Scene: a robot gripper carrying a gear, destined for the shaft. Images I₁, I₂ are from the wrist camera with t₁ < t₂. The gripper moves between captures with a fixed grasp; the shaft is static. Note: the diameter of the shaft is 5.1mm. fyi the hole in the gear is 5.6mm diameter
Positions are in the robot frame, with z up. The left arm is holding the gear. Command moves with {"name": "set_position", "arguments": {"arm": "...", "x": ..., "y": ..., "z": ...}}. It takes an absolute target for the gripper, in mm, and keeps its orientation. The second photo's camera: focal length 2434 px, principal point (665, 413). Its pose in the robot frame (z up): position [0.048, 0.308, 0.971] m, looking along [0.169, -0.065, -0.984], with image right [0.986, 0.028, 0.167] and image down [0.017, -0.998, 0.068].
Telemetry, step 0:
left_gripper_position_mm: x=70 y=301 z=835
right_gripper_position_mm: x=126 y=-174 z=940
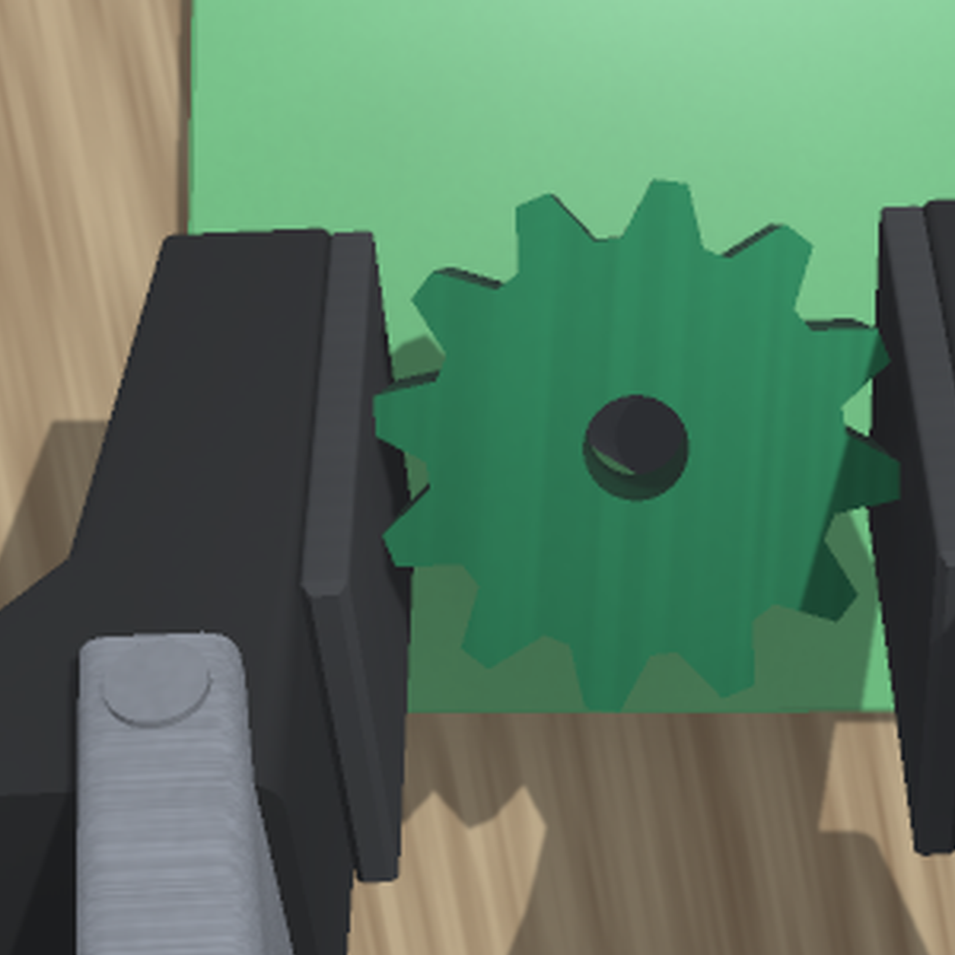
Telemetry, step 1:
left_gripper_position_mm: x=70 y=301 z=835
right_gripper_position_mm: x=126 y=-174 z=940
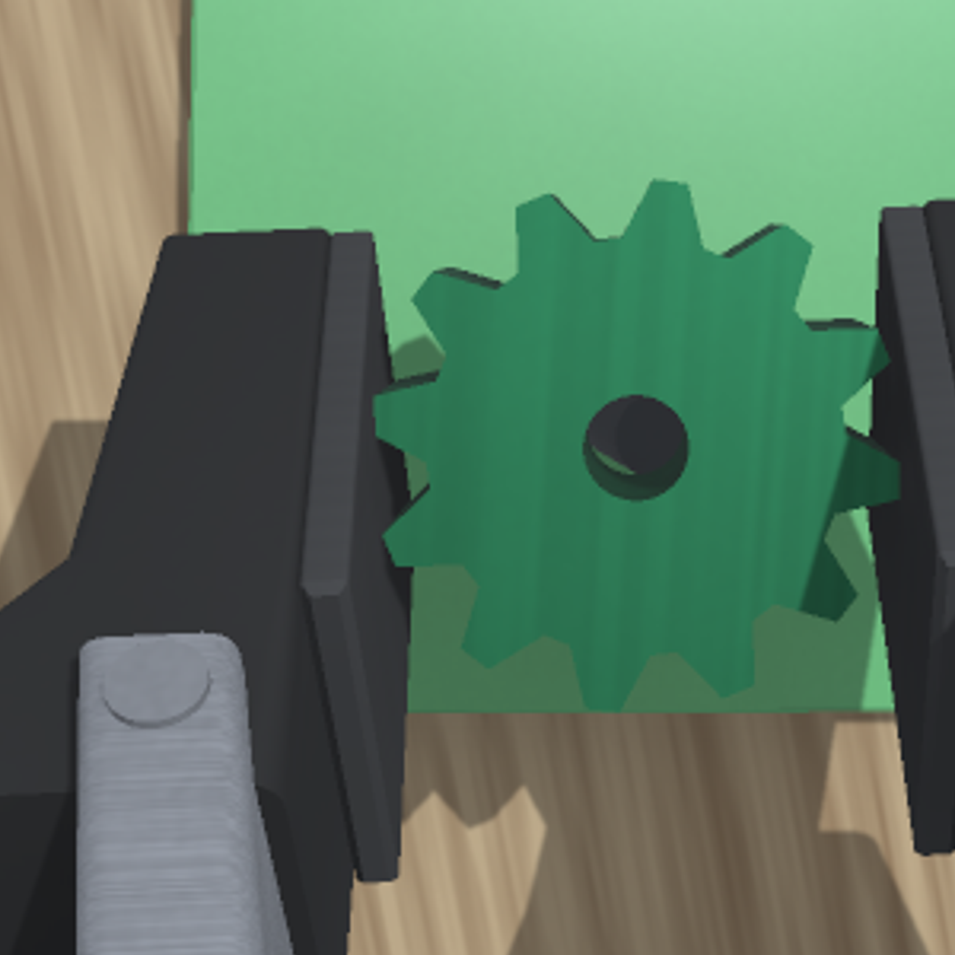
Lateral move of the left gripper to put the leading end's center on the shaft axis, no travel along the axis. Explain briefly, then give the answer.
Now at x=70 y=301 z=835
Move by x=2 y=-1 z=0
x: 70 + 2 = 72
y: 301 - 1 = 300
z: 835 + 0 = 835
So: {"name": "set_position", "arguments": {"arm": "left", "x": 72, "y": 300, "z": 835}}
